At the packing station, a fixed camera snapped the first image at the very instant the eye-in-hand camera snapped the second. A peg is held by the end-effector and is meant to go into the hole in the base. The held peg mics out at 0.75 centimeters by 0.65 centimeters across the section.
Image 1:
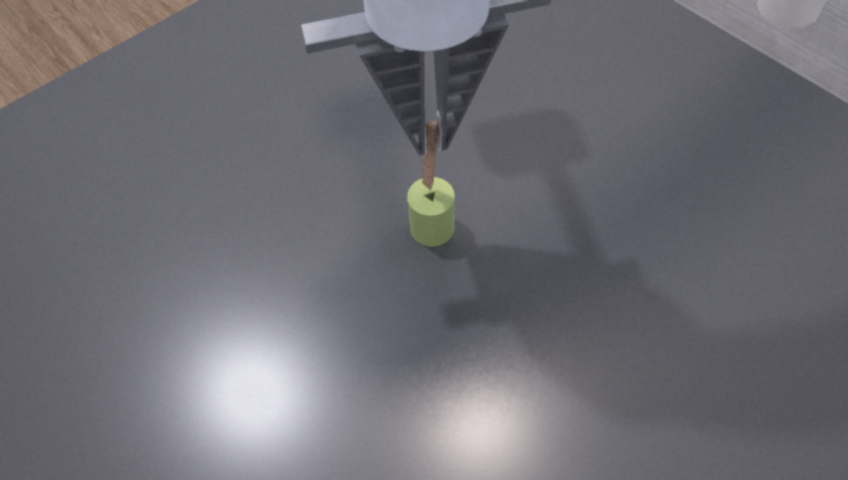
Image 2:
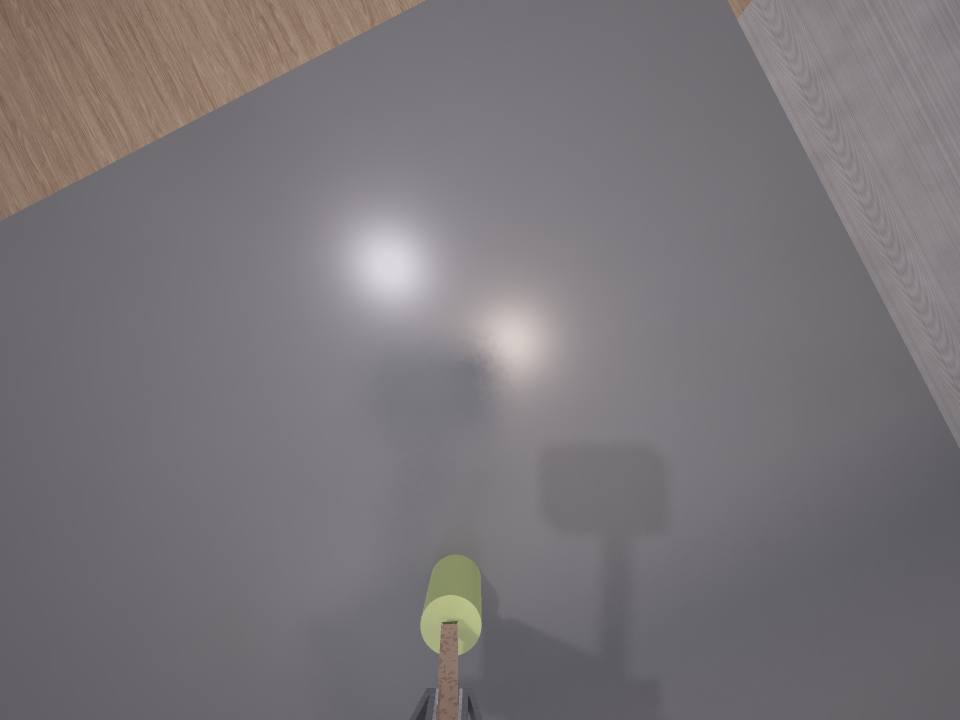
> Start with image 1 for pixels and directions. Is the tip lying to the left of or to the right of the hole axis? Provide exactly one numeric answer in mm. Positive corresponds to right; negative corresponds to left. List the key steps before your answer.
Tip at x=428, y=185, hole at x=430, y=196
Gap along the axis ≈ 6.7 mm
Pushed straight in, it lands at x=429, y=191
Its miss has a component of 1.1 px left
Scale that way ≈ 1.62 px/mm
Offset = 1.1 / 1.62 = 0.7 mm
Answer: -0.7

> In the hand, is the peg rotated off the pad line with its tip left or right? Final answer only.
left

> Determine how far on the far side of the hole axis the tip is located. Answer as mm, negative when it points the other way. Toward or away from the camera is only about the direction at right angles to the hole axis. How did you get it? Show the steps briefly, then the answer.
Image 1: tip at x=428, y=185, hole at x=430, y=196
Image 2: tip at x=449, y=628, hole at x=450, y=626
Let g be the gap along the axis, d the offset away from image 1's camera, and s the offset to the right in image 1
s ≈ -0.7 mm
In image 1 it looks 6.9 mm out along the axis: 0.58 g + 0.81 d = 6.9
In image 2 it looks 1.0 mm out along the axis: 0.59 g - 0.8 d + 0.09 s = 1.0
Solving: g = 6.8 mm, d = 3.7 mm
Answer: 3.7

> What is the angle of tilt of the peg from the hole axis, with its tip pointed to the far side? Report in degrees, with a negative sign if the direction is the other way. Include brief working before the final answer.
If it were straight, the peg would be seen about 36° from end-on
It's seen about 37° from end-on
Its rear end leans 37 - 36 = 1° to the far side, so its tip points to the near side
Answer: -1

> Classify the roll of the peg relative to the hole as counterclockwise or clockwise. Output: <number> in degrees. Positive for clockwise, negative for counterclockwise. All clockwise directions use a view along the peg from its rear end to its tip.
5

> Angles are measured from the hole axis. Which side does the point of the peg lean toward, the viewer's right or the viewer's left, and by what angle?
The viewer's left, 4°

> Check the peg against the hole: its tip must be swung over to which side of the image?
Right

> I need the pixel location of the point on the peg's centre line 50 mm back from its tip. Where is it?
x=432, y=129

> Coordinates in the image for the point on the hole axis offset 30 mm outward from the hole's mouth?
x=429, y=166

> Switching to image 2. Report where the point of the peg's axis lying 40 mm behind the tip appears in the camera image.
x=447, y=714

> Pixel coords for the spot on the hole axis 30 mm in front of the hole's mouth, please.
x=444, y=682

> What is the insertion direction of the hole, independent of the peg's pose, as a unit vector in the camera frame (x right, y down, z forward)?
[0.00, 0.00, 1.00]

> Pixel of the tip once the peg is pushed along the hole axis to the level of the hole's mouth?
x=450, y=618
